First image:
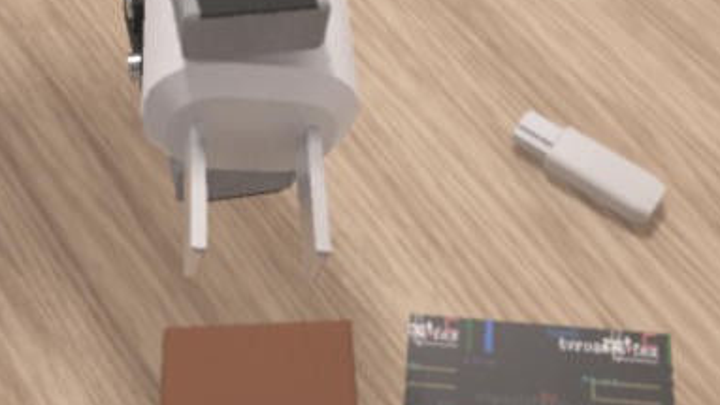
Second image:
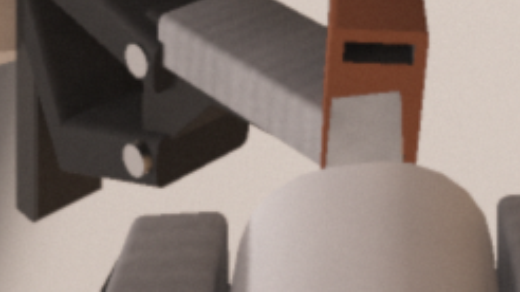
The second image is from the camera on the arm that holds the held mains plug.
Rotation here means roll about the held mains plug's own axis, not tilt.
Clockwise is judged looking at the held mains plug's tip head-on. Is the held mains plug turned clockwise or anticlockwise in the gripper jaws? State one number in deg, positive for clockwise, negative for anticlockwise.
+5
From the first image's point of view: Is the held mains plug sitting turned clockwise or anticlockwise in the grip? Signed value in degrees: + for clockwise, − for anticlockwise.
+5
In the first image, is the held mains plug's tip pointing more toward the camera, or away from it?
Toward
